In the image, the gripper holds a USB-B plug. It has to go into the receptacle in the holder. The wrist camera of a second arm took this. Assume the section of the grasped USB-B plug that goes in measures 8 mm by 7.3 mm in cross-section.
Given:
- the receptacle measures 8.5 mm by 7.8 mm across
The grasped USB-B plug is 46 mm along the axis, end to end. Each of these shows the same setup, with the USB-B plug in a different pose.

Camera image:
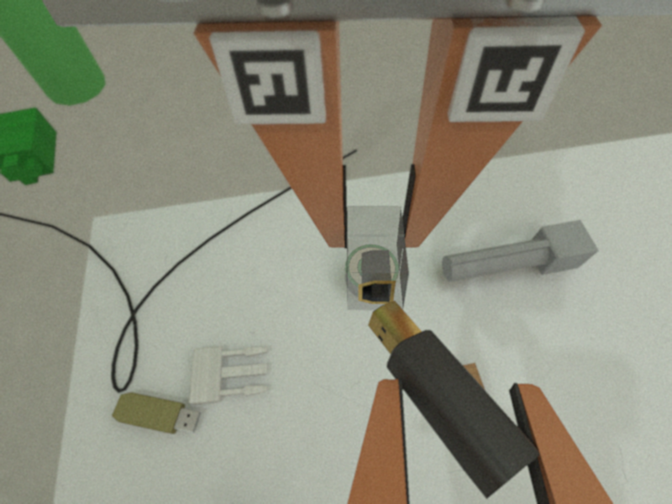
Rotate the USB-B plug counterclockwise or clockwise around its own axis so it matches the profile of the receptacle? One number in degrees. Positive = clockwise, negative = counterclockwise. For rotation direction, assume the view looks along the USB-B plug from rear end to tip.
-13.1

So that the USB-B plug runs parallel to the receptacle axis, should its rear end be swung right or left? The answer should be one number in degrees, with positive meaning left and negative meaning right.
32.8

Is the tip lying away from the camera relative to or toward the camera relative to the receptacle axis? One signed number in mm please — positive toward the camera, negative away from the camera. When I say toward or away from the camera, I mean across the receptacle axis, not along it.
-3.4

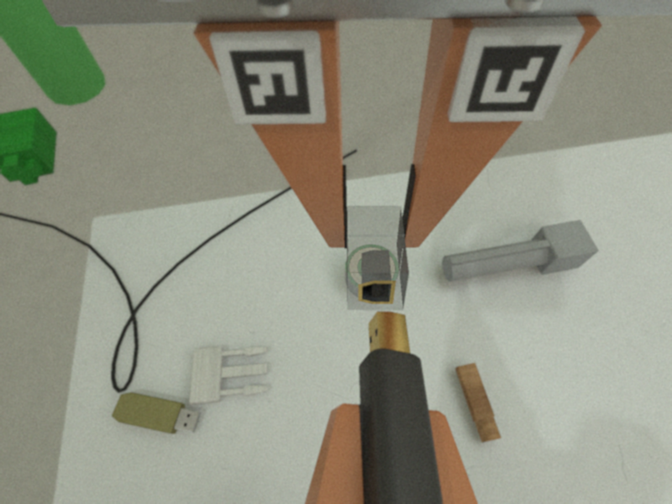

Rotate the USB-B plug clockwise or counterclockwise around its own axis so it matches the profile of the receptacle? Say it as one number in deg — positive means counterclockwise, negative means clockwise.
21.1

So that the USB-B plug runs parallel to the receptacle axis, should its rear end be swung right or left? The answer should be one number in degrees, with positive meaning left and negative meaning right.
1.3

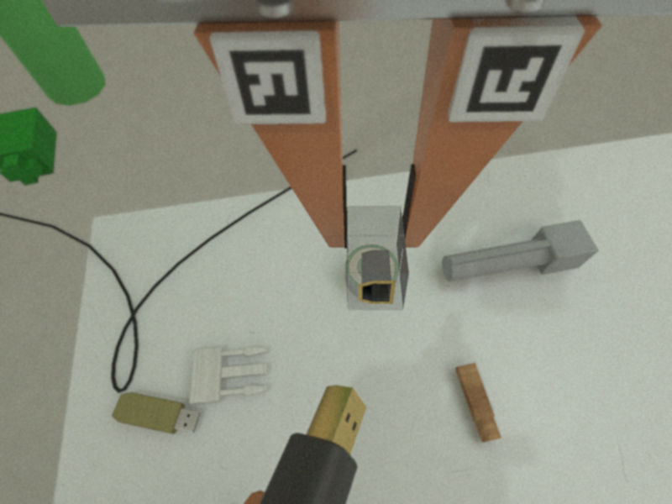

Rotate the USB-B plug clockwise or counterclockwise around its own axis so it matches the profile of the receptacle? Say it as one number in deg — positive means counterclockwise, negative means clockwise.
-24.1

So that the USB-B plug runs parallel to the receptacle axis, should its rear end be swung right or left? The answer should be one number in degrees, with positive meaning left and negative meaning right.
-20.0

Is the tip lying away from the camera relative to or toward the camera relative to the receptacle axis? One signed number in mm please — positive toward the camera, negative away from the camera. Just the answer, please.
1.8

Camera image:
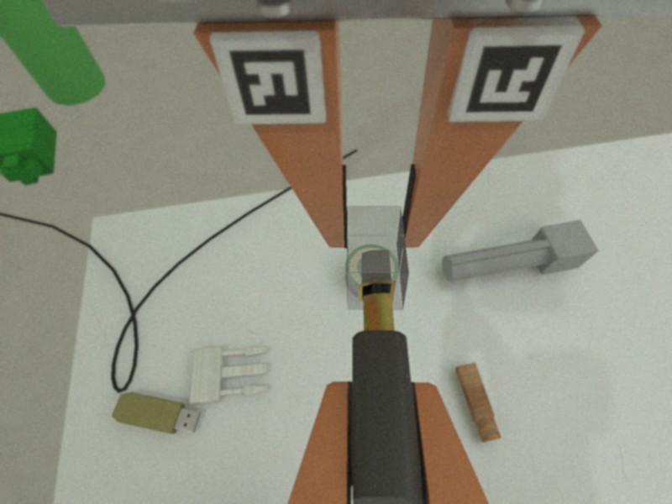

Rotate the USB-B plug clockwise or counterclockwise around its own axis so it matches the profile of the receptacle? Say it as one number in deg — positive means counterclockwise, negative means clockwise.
0.0

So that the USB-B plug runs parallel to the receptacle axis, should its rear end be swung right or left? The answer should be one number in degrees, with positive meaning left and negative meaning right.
0.0

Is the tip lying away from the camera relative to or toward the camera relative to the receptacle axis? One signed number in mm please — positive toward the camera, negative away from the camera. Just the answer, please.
0.0

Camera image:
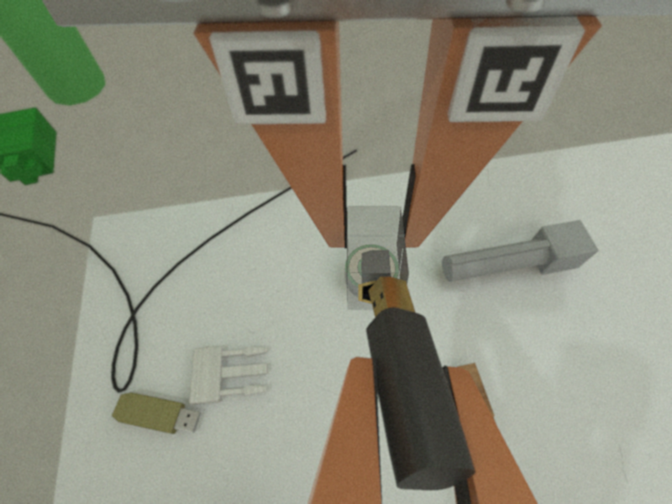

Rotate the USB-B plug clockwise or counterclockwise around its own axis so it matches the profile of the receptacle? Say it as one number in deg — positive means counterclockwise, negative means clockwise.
29.4

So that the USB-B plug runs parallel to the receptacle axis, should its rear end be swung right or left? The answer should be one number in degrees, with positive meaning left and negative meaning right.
8.0

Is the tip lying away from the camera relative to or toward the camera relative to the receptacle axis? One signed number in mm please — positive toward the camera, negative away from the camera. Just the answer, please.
3.7

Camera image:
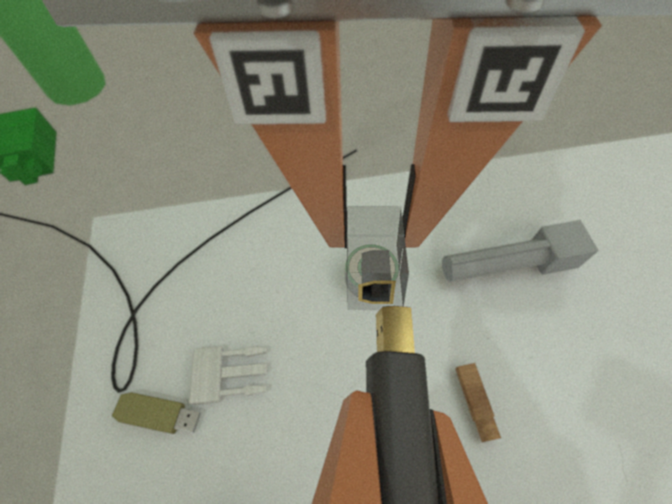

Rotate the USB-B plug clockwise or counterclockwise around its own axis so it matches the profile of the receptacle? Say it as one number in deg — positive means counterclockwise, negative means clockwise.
14.0

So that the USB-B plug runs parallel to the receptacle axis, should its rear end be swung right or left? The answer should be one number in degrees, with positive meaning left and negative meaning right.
-1.2

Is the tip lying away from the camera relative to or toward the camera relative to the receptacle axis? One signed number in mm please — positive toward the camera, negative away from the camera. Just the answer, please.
0.5

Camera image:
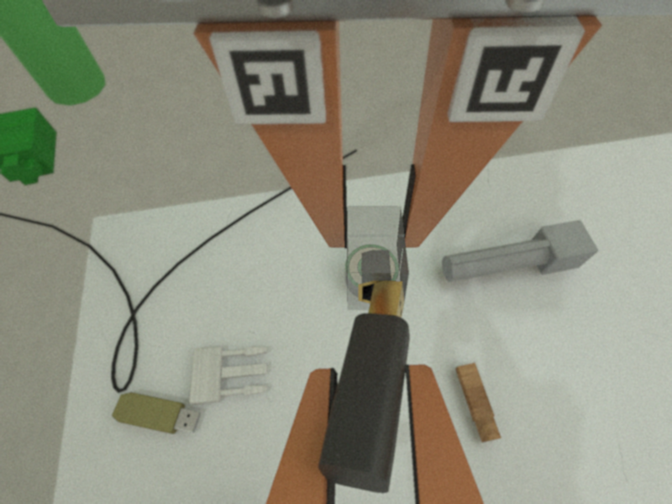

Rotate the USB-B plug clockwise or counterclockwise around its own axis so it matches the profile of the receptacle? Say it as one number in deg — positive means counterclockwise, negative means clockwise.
-9.3

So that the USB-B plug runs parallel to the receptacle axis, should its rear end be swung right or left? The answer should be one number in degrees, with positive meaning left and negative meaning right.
-11.7

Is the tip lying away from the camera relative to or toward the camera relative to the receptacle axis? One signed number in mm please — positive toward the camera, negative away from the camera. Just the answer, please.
2.2

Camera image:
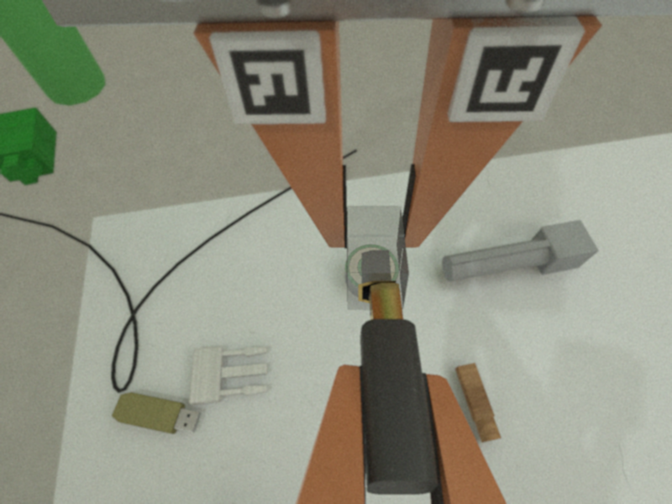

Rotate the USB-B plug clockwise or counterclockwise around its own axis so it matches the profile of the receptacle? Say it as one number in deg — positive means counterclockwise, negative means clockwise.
2.8

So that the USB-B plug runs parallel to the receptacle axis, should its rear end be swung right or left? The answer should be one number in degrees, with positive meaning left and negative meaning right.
1.2

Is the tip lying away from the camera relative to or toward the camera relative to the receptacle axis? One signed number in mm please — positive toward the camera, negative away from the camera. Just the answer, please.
1.1
